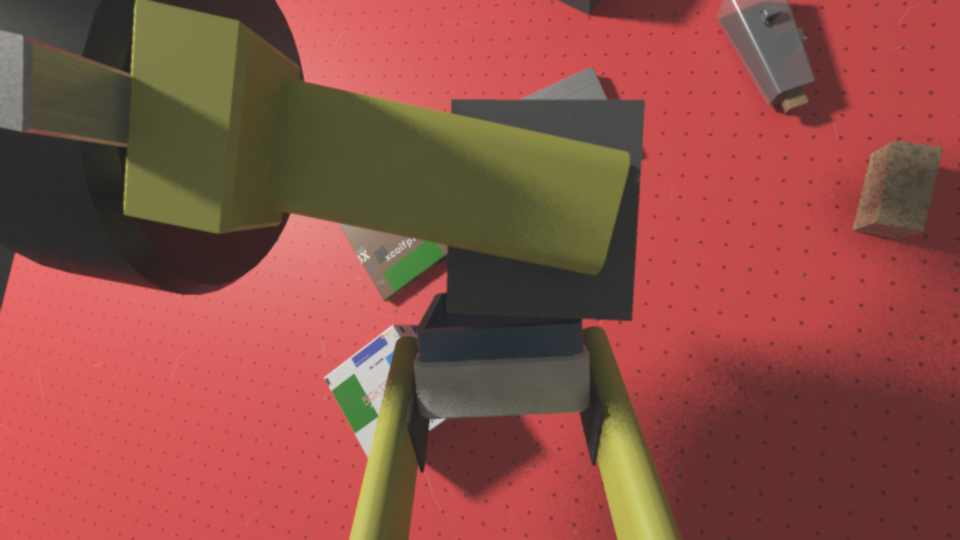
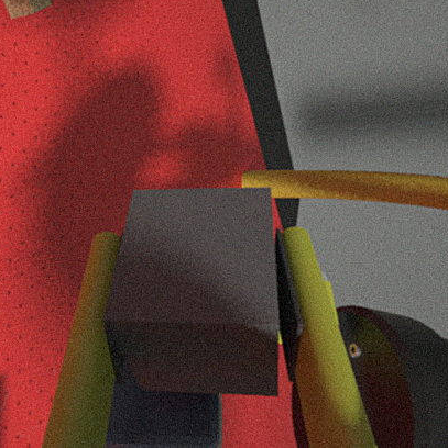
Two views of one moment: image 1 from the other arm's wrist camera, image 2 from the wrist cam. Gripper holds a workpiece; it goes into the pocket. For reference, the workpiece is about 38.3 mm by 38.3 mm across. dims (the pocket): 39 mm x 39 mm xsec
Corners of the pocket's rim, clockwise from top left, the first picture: (442, 293), (551, 287), (574, 320), (424, 328)
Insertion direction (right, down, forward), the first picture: [0.07, 0.98, 0.17]
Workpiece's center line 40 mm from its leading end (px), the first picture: (539, 142)
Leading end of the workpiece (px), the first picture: (532, 302)
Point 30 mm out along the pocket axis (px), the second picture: (135, 327)
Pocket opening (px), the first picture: (497, 305)
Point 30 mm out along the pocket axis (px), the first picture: (491, 206)
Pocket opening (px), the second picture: (147, 361)
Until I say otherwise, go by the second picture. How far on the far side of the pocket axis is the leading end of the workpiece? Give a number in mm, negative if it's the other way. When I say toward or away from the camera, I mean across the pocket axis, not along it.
4.8
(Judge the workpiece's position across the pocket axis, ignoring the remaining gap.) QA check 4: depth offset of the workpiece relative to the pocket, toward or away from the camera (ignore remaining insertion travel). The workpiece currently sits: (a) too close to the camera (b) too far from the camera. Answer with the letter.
b
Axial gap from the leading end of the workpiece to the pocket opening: 5.6 mm
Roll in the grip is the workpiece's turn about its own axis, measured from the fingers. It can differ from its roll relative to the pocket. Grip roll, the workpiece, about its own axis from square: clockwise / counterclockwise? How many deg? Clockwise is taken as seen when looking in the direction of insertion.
Clockwise, 5°
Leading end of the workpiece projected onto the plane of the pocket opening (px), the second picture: (212, 333)
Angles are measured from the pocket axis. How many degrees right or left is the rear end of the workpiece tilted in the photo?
5° left.
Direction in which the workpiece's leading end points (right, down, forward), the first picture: [-0.03, 1.00, 0.08]
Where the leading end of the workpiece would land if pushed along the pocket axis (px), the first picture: (533, 323)
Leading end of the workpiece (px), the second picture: (212, 327)
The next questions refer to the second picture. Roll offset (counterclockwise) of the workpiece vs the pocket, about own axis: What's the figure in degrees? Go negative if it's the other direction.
-3
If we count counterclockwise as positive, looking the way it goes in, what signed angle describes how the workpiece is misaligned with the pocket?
-3°
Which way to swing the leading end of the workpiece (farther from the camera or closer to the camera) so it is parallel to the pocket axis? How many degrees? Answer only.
Farther, 6°
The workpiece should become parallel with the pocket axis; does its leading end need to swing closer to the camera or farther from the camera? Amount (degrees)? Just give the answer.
Farther, 6°
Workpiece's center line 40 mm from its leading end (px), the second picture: (196, 255)
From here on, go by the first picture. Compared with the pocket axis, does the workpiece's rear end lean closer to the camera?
No
